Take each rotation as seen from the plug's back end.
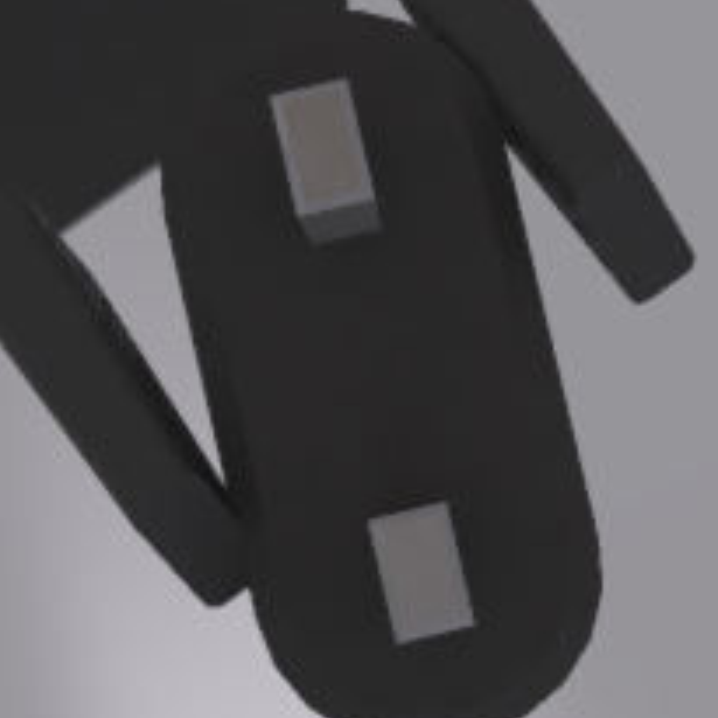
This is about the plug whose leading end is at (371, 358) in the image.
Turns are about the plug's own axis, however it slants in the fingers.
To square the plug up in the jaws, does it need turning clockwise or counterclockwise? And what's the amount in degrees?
Clockwise, 22°
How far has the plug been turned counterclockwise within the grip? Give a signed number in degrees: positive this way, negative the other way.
22
